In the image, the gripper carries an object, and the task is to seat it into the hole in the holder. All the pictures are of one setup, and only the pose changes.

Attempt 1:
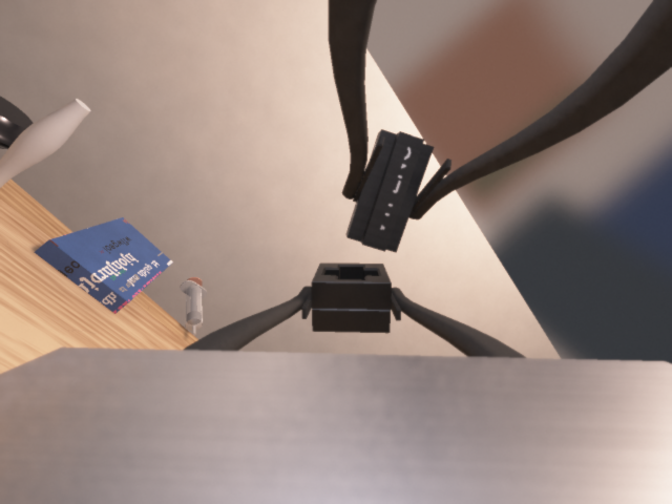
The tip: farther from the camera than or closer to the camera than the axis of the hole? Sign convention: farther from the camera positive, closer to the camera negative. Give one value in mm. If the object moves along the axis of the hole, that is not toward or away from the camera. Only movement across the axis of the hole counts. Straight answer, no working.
3.0
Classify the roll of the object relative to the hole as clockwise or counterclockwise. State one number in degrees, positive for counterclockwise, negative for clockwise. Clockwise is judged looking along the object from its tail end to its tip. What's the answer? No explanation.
4
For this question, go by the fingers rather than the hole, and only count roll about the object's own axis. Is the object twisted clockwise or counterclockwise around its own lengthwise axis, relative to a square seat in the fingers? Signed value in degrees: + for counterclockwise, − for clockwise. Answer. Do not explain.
0
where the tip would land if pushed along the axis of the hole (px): [369, 270]
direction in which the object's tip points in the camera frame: [-0.30, 0.93, 0.20]

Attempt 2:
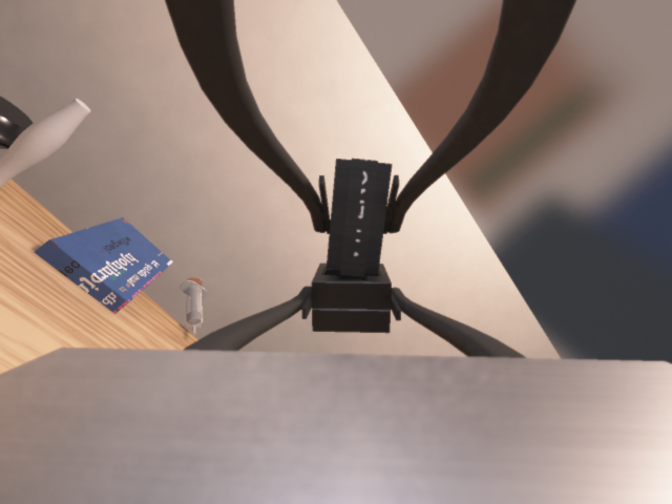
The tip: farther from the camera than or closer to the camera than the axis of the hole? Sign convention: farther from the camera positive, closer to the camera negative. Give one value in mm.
-0.7
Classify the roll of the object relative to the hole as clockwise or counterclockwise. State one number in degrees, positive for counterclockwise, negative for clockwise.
0
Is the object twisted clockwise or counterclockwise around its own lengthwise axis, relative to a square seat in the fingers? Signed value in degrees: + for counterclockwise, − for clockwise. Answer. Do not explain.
0
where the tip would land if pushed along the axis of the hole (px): [352, 271]
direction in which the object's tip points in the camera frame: [-0.10, 0.97, 0.21]

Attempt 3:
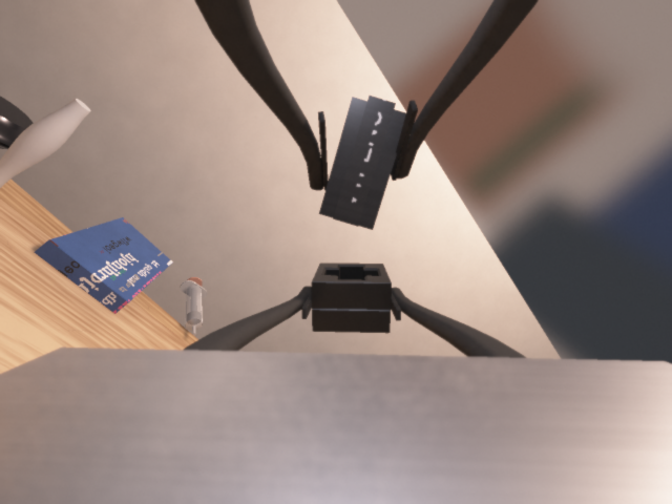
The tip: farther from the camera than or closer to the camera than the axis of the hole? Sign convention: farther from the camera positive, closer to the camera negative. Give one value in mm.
-5.4
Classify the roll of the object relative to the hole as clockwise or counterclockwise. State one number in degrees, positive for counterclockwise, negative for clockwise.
0
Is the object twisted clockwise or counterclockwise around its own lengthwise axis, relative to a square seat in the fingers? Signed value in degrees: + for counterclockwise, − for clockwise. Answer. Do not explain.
-9
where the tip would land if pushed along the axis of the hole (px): [345, 274]
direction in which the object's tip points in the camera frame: [-0.29, 0.95, 0.15]

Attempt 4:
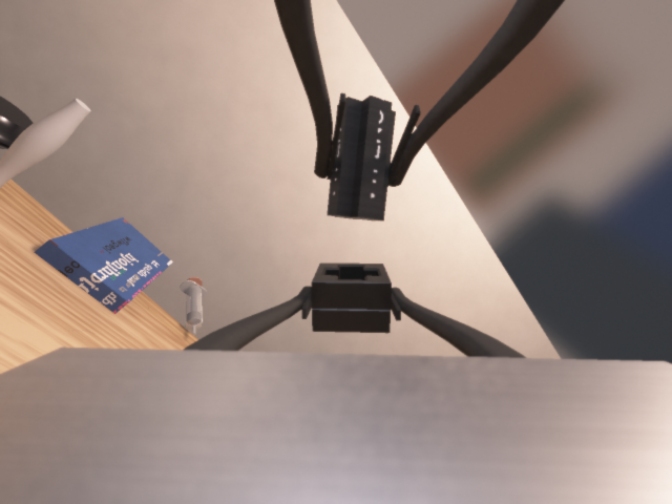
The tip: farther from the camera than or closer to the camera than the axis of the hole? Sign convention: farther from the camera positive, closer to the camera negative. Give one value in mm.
-1.0
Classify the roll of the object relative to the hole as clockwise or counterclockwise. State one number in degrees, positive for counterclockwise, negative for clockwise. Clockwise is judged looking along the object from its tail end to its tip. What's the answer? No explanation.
27
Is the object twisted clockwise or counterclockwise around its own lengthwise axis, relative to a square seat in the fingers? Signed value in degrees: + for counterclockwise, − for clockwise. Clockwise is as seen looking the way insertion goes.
18
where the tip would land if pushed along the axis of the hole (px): [354, 272]
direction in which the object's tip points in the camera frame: [-0.10, 0.99, 0.08]

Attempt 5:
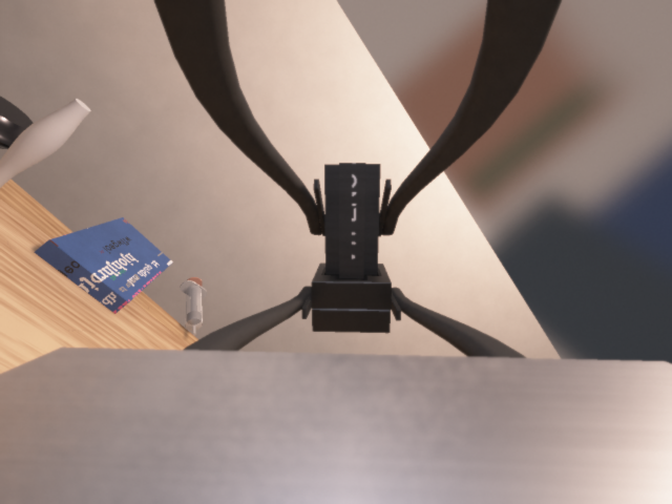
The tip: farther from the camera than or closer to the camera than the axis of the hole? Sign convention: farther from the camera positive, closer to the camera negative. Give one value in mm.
0.0
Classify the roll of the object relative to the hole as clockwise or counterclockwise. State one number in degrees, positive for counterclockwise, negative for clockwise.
0
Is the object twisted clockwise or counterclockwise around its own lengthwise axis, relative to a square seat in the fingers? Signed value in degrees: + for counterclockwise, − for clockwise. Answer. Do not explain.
0
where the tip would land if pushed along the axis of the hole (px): [351, 271]
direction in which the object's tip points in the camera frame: [0.00, 0.98, 0.20]

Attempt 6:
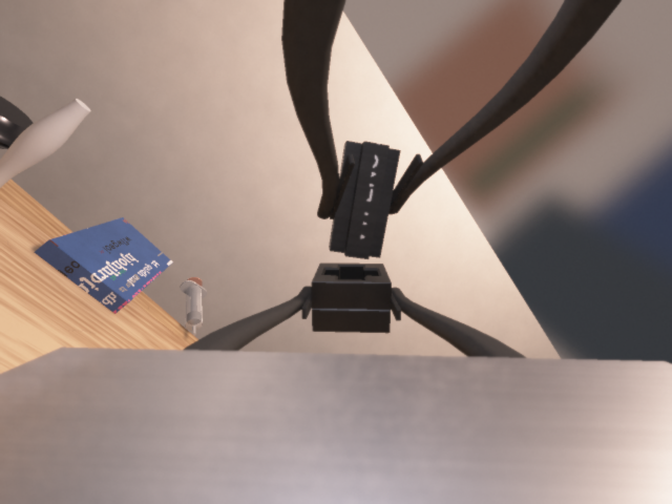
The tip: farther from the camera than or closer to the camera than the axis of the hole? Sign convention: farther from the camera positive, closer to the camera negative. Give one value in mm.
3.2
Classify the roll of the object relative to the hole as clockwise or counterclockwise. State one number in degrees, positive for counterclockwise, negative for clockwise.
7
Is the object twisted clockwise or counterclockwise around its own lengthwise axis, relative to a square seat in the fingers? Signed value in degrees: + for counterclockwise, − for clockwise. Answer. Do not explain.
-13
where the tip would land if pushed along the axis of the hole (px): [353, 269]
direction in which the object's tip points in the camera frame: [-0.16, 0.97, 0.21]

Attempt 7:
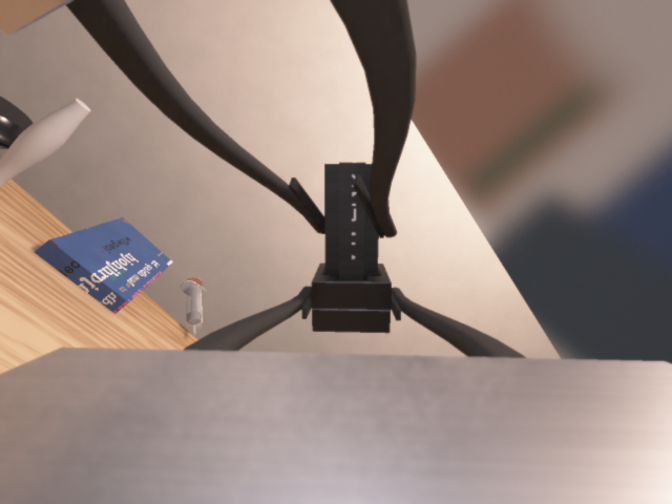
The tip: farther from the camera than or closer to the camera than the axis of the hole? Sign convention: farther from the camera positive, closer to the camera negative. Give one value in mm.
-0.8
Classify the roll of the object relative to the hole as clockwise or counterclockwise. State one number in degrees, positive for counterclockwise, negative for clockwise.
0
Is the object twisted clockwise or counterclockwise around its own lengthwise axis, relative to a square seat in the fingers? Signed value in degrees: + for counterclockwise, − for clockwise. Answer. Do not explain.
23
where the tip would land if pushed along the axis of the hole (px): [351, 271]
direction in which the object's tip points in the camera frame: [0.00, 0.98, 0.20]

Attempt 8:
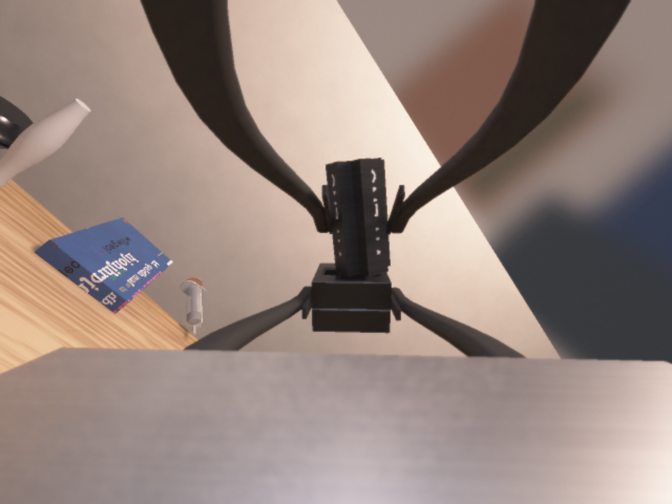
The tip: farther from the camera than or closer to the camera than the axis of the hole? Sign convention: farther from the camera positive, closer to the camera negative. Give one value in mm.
-1.2
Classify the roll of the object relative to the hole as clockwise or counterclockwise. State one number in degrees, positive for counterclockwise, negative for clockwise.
32
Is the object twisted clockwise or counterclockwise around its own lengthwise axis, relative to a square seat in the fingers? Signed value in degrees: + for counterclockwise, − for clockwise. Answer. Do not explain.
32
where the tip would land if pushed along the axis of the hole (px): [363, 272]
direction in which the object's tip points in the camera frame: [0.09, 0.97, 0.21]
